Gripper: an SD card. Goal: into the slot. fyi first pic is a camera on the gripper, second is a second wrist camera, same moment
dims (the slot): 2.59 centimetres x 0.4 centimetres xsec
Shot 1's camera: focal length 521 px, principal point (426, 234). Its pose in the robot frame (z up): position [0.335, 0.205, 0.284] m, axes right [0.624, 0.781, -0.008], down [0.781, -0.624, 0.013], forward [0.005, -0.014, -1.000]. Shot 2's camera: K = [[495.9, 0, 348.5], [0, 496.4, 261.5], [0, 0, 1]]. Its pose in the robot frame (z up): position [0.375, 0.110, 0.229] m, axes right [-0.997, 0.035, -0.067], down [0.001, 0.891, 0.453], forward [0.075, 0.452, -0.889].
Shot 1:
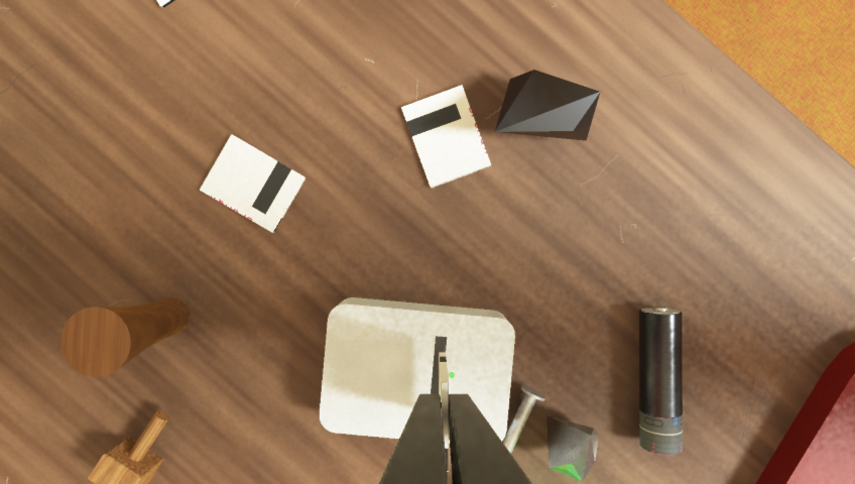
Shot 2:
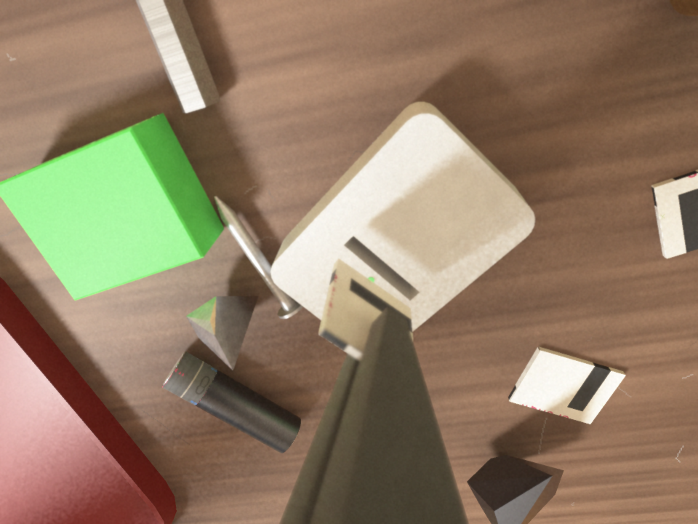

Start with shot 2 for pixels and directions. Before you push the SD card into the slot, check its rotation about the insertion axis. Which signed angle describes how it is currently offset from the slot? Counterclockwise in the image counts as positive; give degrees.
+5.3°

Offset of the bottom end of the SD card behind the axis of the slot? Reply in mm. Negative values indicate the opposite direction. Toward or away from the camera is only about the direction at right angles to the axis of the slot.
-0.2

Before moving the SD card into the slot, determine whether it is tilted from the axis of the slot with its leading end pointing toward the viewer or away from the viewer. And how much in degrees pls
away, 0.4 degrees
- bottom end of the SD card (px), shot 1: (442, 388)
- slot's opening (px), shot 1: (437, 373)
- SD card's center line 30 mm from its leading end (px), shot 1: (444, 424)
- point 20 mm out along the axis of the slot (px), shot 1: (438, 391)
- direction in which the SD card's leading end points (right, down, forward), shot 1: [0.01, -0.02, 1.00]
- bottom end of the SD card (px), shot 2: (372, 286)
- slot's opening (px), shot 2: (382, 269)
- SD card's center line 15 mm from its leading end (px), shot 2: (371, 317)
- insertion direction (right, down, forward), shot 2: [0.07, -0.45, 0.89]
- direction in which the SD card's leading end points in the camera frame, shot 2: [0.07, -0.45, 0.89]
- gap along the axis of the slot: 10.2 mm
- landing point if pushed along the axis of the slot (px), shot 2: (373, 268)
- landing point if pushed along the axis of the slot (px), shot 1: (441, 379)

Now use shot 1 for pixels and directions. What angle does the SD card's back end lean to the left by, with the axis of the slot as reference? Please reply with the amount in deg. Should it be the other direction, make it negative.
0.1
